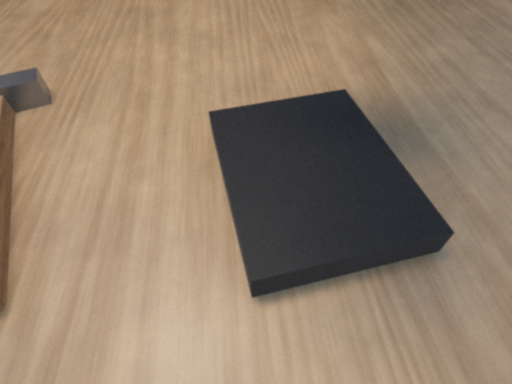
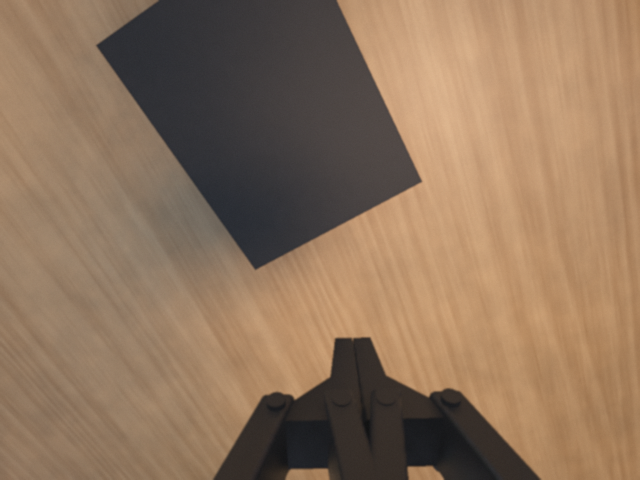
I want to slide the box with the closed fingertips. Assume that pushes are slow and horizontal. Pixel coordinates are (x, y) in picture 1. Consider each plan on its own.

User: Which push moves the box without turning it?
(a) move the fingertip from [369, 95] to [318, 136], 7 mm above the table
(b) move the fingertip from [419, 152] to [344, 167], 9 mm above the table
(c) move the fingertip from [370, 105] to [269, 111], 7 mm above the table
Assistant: (b)

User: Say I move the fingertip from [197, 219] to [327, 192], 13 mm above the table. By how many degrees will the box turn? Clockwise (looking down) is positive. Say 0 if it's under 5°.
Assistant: -25

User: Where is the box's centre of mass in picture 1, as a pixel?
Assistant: [308, 171]

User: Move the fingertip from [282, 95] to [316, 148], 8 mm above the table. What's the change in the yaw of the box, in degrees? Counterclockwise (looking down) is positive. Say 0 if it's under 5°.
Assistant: -11

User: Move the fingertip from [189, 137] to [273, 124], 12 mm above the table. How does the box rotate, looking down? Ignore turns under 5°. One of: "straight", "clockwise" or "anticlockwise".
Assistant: clockwise

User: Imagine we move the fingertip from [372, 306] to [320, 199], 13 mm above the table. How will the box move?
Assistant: It slides along with almost no turn.
